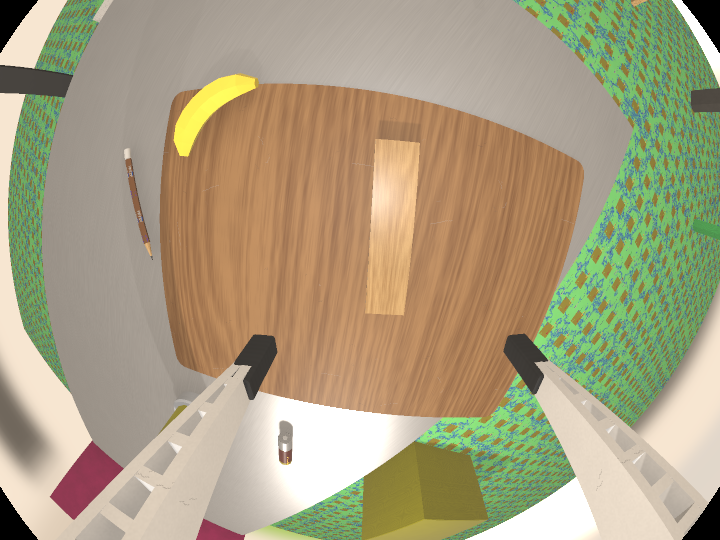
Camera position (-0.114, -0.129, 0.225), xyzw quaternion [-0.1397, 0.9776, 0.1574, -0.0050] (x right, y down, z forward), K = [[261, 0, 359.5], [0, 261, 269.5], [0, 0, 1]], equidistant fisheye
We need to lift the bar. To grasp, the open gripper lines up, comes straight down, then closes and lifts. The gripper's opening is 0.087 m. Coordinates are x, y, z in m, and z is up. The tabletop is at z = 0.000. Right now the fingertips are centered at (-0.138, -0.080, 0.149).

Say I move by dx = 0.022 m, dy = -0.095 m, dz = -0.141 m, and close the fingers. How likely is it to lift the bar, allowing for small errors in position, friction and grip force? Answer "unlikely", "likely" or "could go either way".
could go either way

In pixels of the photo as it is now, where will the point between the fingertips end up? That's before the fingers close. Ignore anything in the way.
(387, 137)

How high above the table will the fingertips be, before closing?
0.007 m
